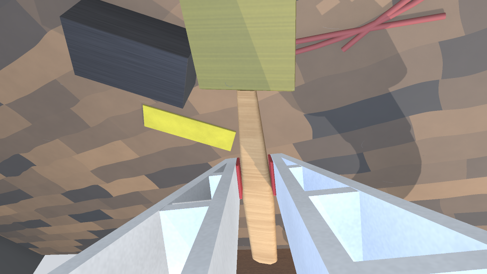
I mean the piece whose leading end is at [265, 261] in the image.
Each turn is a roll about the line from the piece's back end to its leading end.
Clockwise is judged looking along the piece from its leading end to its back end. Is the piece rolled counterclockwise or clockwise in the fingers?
Counterclockwise
